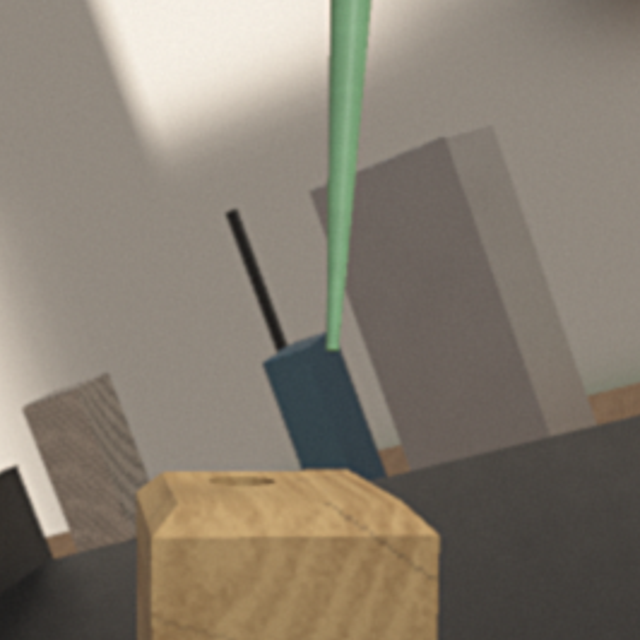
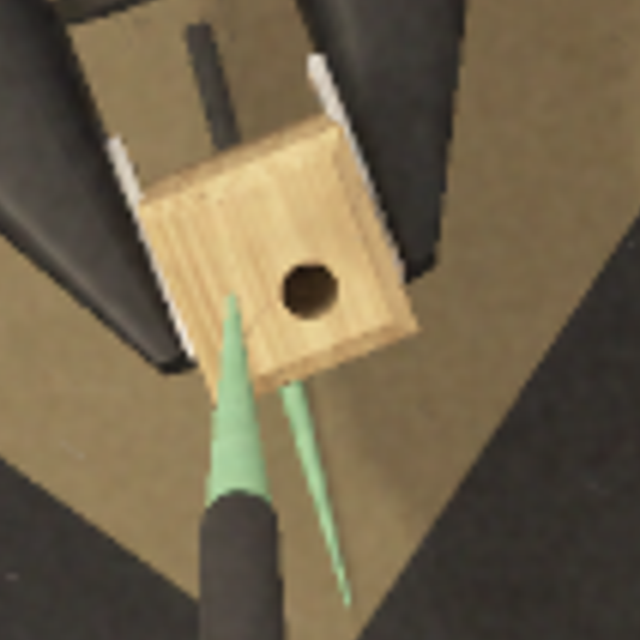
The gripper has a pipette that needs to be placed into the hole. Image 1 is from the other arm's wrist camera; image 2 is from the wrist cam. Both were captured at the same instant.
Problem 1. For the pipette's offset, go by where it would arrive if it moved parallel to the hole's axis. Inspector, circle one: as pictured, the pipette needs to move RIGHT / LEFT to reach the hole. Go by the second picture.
Right
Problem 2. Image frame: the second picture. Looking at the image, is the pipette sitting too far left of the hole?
Yes
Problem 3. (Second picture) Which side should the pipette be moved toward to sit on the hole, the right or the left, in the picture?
right
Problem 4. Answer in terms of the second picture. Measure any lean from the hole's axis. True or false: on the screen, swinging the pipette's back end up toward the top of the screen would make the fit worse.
False
